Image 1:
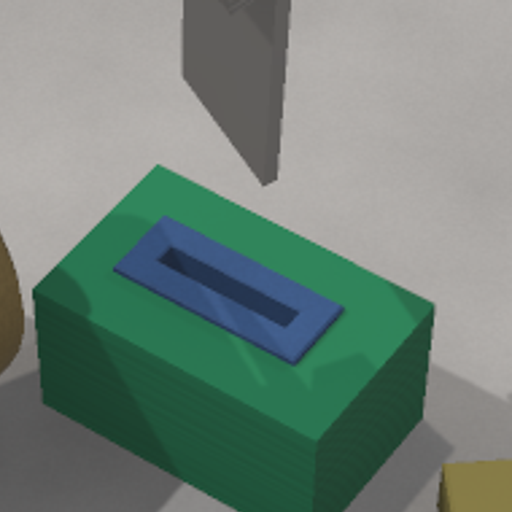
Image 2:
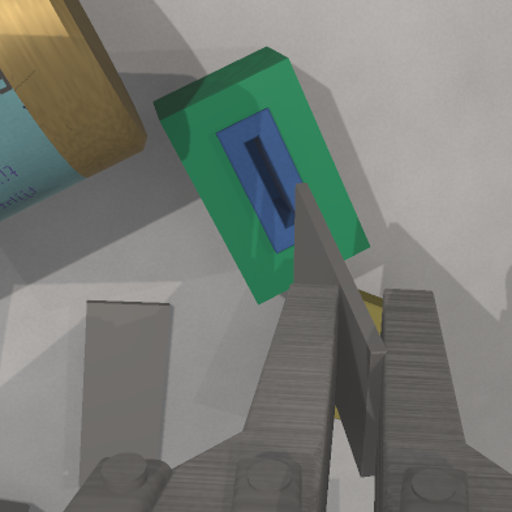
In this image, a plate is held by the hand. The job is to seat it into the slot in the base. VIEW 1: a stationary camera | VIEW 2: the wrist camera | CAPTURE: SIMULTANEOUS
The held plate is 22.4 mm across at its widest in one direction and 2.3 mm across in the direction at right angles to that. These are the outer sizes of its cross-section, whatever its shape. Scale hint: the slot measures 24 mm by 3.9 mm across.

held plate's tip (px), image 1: [229, 128]
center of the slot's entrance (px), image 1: [228, 285]
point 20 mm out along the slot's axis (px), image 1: [228, 189]
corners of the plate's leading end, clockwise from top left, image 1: [181, 76], [195, 70], [277, 181], [263, 187]
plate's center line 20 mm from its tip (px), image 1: [233, 30]
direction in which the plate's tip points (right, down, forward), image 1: [-0.02, 0.42, 0.91]
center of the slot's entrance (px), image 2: [272, 184]
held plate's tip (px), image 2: [299, 233]
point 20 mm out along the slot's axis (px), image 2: [290, 207]
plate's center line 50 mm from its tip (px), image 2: [356, 375]
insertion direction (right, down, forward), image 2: [-0.28, -0.38, 0.88]
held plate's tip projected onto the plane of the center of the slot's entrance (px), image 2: [268, 190]
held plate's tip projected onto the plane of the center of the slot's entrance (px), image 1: [227, 294]
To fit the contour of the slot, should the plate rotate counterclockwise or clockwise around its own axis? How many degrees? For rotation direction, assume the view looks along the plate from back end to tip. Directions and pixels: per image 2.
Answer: counterclockwise, 24°
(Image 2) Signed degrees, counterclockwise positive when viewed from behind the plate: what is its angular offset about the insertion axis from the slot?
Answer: -24
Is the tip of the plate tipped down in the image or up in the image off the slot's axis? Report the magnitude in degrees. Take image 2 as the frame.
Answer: up, 7°
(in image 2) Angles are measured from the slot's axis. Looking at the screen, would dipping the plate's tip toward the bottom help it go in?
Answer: Yes
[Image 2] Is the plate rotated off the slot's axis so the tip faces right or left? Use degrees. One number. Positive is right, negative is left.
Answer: +3
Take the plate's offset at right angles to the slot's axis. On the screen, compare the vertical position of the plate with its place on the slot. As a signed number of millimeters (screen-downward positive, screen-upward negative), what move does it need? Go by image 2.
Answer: -1.5 mm
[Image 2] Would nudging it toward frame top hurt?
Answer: No
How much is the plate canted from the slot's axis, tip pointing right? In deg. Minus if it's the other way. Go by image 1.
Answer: -1
